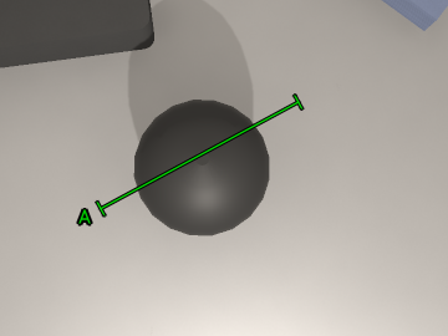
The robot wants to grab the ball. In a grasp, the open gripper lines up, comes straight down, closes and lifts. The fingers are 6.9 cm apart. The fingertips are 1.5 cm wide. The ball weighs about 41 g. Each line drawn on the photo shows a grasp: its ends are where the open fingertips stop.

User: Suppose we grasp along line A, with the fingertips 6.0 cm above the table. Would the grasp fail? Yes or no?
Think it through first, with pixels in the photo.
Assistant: Open fingertips: [100, 208] and [298, 102]
Way in: clear.
Between the pads: nothing. They close 0.9 cm short of it.
Answer: Yes
